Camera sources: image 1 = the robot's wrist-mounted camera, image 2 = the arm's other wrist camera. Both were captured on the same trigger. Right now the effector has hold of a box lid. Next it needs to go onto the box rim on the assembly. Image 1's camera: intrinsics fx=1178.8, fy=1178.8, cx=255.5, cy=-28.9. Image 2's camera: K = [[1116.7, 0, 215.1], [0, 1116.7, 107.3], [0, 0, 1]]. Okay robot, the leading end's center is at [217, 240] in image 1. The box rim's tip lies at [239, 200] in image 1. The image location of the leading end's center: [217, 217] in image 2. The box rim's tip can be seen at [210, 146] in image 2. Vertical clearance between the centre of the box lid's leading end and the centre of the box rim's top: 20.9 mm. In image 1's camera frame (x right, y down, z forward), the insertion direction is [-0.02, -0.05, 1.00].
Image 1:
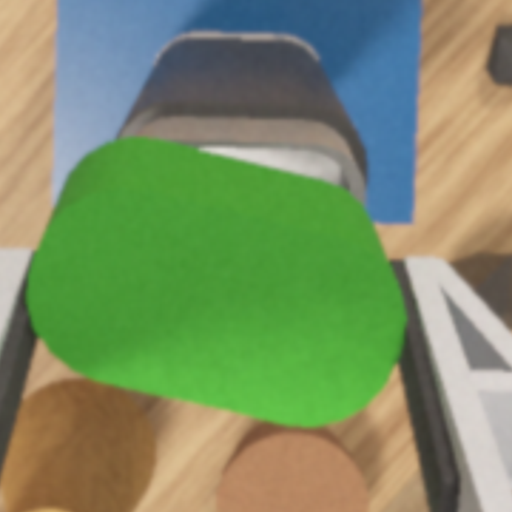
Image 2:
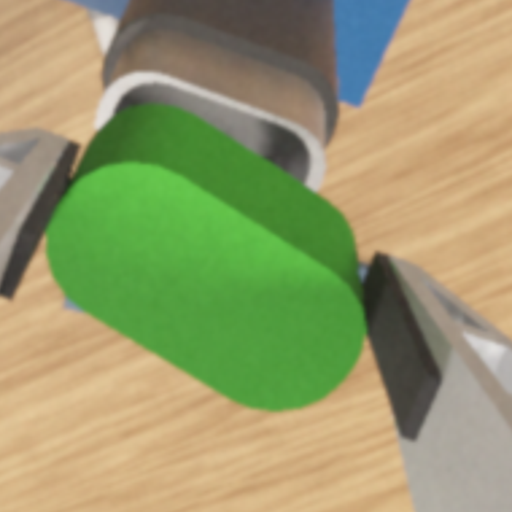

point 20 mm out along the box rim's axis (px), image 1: [239, 238]
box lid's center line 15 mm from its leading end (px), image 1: [217, 286]
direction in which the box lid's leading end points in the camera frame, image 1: [-0.03, -0.13, 0.99]
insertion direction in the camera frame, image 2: [0.08, -0.42, 0.91]
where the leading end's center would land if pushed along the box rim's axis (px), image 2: [227, 151]
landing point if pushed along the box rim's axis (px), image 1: [219, 201]
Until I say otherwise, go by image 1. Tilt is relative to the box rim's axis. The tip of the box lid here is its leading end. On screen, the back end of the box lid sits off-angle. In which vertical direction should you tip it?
Up
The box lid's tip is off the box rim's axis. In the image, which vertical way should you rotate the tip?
Down
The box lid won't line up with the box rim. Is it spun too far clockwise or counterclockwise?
It's spun 13.0° too far clockwise.
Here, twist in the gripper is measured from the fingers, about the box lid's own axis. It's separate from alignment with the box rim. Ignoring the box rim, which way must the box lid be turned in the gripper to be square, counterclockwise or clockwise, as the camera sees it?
It must be turned counterclockwise in the gripper.
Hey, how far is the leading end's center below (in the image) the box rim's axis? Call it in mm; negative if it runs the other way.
0.0
